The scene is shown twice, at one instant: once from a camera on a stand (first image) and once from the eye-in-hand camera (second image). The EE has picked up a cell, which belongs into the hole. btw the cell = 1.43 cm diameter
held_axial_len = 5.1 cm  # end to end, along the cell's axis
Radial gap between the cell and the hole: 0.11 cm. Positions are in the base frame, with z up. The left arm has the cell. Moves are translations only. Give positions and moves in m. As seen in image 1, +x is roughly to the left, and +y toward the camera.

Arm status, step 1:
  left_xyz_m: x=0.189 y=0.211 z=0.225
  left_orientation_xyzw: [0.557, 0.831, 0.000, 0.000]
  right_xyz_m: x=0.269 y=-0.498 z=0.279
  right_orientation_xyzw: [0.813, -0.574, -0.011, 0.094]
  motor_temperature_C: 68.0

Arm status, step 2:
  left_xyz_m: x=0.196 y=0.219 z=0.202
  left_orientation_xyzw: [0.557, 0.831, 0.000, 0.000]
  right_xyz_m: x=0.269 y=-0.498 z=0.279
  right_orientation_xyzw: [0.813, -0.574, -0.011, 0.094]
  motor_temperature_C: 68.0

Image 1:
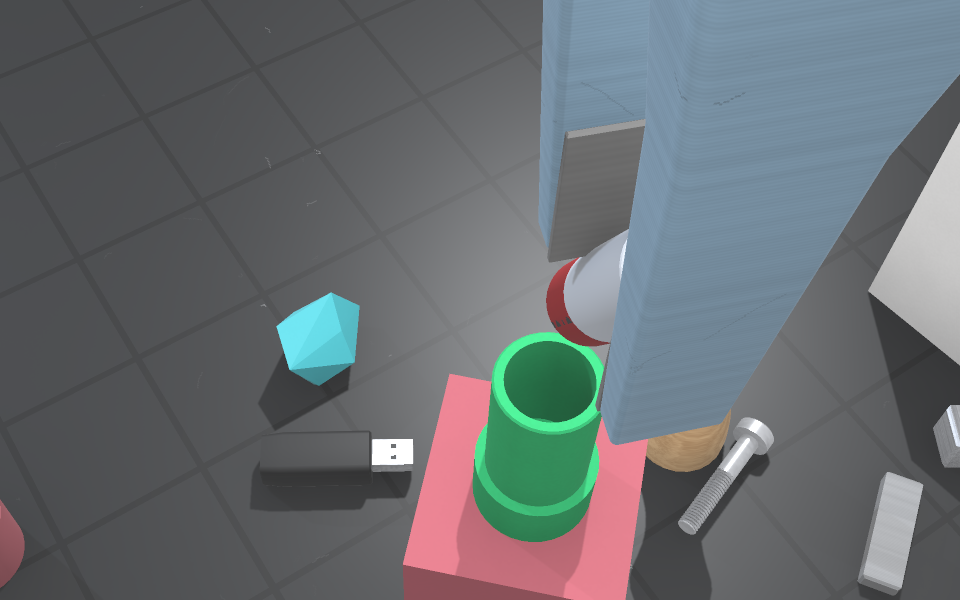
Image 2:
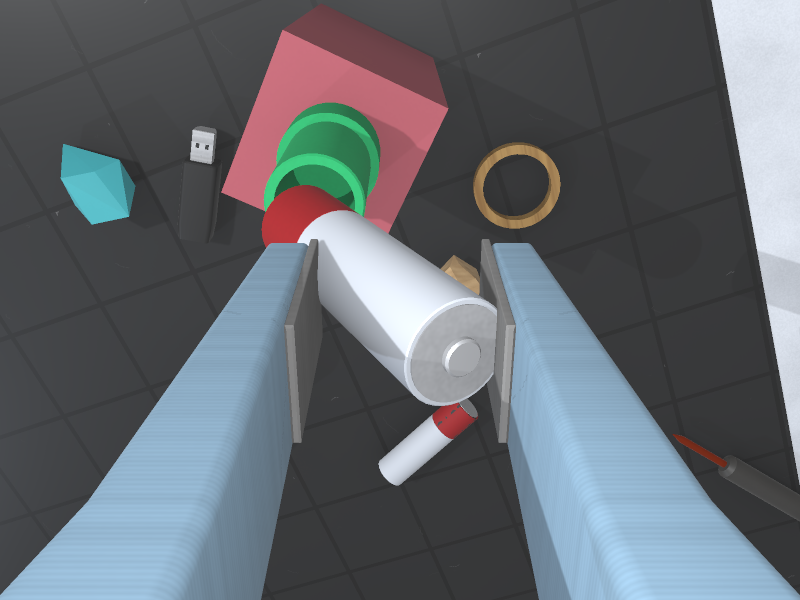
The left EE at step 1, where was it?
x=0.189 y=0.211 z=0.225

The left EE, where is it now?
x=0.196 y=0.219 z=0.202

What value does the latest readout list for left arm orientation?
[0.557, 0.831, 0.000, 0.000]

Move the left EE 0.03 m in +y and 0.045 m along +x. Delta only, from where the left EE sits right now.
x=0.045 y=0.030 z=0.000

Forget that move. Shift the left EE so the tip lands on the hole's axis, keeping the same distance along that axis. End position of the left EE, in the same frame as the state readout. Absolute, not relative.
x=0.200 y=0.220 z=0.202
